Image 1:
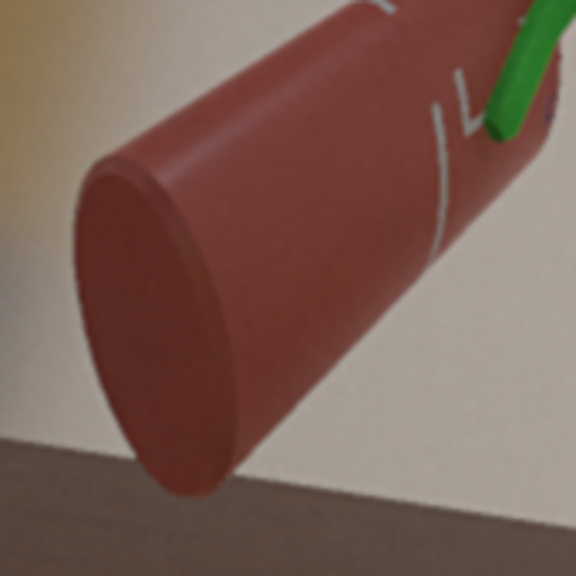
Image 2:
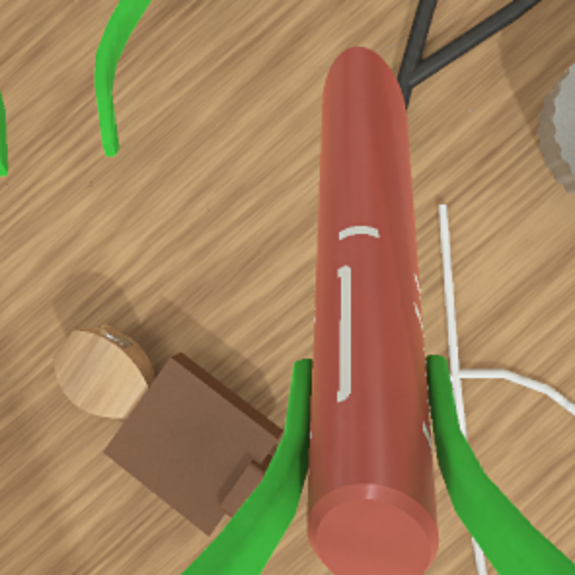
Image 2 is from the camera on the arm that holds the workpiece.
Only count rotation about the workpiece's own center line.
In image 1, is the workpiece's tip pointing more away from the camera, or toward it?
toward
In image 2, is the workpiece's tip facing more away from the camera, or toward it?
away
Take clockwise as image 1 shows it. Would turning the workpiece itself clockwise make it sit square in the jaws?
no
